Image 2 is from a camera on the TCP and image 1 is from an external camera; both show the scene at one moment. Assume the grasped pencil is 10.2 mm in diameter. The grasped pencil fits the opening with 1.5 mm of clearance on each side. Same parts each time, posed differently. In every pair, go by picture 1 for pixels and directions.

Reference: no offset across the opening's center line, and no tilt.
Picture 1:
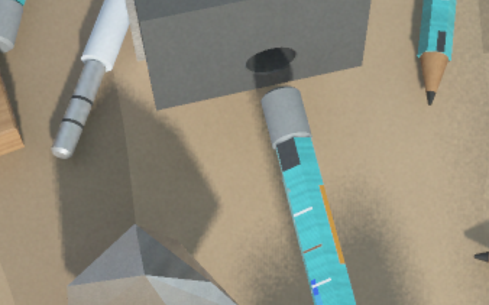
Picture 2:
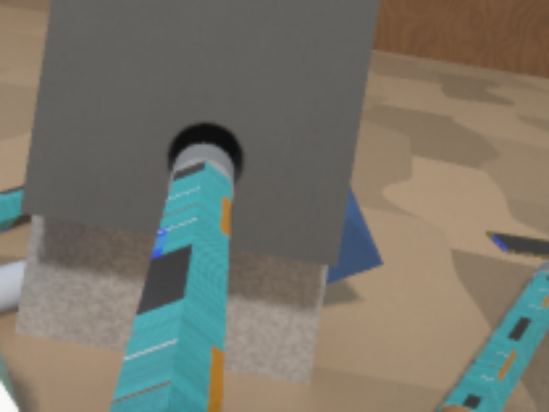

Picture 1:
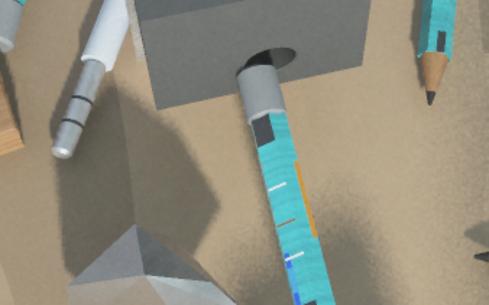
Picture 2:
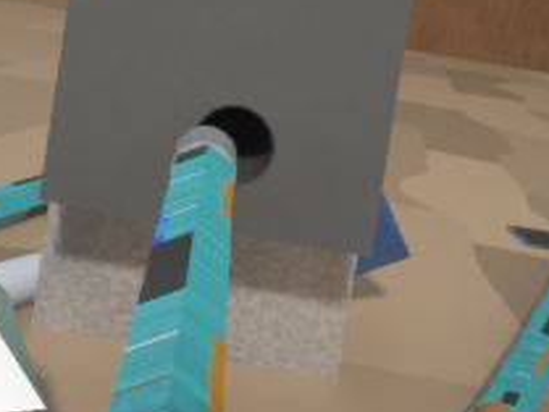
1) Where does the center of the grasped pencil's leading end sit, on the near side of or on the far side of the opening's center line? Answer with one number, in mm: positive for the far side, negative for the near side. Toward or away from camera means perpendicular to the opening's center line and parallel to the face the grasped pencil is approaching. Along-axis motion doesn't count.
+1.6
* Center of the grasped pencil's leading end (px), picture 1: (255, 70)
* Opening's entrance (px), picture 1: (271, 61)
